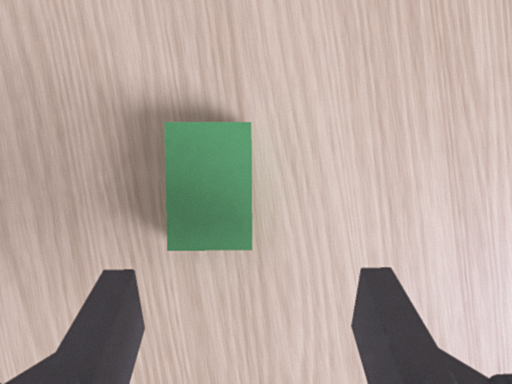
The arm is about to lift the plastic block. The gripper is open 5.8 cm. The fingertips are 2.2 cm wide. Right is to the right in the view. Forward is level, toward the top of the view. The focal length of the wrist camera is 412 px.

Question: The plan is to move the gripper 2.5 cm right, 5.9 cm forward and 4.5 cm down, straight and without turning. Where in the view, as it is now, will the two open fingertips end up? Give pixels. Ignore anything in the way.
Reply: (238, 102) and (394, 102)

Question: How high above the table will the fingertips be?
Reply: 0.5 cm

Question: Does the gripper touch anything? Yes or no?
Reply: Yes
